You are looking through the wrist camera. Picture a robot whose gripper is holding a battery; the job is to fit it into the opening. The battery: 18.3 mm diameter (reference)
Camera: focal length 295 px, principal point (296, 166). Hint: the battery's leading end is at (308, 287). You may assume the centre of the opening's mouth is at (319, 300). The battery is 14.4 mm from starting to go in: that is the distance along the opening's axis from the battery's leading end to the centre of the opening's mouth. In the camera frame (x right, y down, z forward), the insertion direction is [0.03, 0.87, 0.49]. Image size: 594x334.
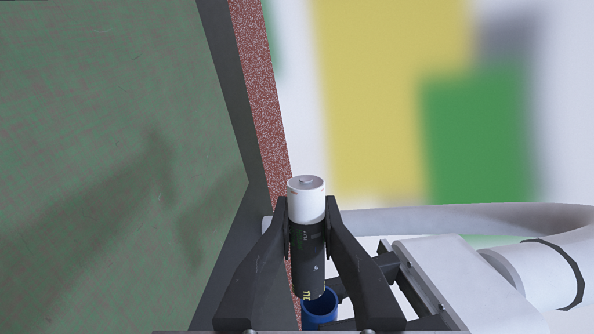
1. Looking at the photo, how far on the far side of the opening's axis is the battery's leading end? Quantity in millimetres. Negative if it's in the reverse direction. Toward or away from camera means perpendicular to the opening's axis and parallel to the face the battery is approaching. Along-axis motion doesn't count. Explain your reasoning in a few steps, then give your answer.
Tip at (308, 287), opening at (319, 300)
Gap along the axis ≈ 14.4 mm
Pushed straight in, it lands at (308, 304)
Its miss has a component of 4.3 px closer to the camera
Scale that way ≈ 1.53 px/mm
Offset = 4.3 / 1.53 = 2.8 mm
Answer: -2.8
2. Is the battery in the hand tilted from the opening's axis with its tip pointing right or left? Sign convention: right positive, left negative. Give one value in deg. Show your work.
Tip at (308, 287)
50 mm back along its center line: (306, 209)
If it were straight, that would be at (307, 217)
The difference has a component of 1.1 px left
At about 2.07 px/mm, that's 1.1 / 2.07 = 0.5 mm
Its tail end leans asin(0.5 / 50) = 1° that way, so its tip points right
Answer: +1
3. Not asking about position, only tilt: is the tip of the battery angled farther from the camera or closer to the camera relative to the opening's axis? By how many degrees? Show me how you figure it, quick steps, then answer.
Tip at (308, 287)
50 mm back along its center line: (306, 209)
If it were straight, that would be at (307, 217)
The difference has a component of 8.6 px farther from the camera
At about 1.3 px/mm, that's 8.6 / 1.3 = 6.6 mm
Its tail end leans asin(6.6 / 50) = 8° that way, so its tip points closer to the camera
Answer: Closer, 8°
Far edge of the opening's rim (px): (319, 286)
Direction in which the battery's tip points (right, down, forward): [0.03, 0.93, 0.37]
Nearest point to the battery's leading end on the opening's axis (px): (319, 283)
